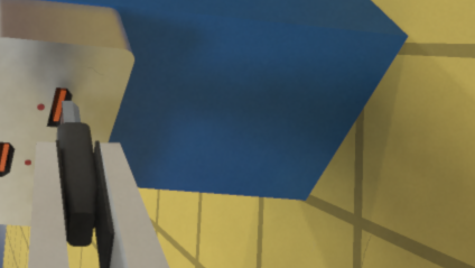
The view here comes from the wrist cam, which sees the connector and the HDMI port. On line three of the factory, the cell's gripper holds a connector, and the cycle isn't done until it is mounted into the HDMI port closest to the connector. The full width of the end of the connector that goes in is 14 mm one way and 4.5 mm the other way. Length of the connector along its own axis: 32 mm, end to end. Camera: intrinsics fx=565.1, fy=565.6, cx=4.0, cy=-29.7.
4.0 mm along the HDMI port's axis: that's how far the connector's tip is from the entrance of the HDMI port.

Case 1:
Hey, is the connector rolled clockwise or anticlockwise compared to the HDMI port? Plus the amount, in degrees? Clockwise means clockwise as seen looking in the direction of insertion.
8° anticlockwise
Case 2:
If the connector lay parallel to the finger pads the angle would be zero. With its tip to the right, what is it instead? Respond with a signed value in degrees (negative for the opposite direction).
0
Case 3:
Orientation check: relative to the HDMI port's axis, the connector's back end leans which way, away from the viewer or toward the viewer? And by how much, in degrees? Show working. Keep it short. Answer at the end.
Tip at (69, 120)
30 mm back along its center line: (80, 221)
If it were straight, that would be at (85, 222)
The difference has a component of 2.2 px toward the viewer
At about 2.9 px/mm, that's 2.2 / 2.9 = 0.8 mm
Its back end leans asin(0.8 / 30) = 2° that way, so its tip points away from the viewer
Final answer: 2° toward
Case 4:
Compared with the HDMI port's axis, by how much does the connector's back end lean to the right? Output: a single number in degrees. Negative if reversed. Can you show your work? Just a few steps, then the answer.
Tip at (69, 120)
30 mm back along its center line: (80, 221)
If it were straight, that would be at (85, 222)
The difference has a component of 5.2 px to the left
At about 4.63 px/mm, that's 5.2 / 4.63 = 1.1 mm
Its back end leans asin(1.1 / 30) = 2° that way, so its tip points to the right
Final answer: -2
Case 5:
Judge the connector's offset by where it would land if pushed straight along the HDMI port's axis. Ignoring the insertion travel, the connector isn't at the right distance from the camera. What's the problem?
It's too far from the camera.
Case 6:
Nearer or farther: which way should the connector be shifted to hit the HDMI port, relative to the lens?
Nearer
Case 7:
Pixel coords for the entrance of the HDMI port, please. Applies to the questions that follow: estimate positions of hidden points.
(60, 108)
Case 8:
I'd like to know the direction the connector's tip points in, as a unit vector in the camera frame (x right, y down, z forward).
[0.02, -0.49, 0.87]
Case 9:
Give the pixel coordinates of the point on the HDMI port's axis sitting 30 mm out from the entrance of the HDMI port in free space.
(74, 205)
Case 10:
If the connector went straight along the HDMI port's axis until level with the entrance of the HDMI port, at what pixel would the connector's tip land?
(67, 109)
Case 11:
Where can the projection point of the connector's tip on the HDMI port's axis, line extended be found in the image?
(61, 119)
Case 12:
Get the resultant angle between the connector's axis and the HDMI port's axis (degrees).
3
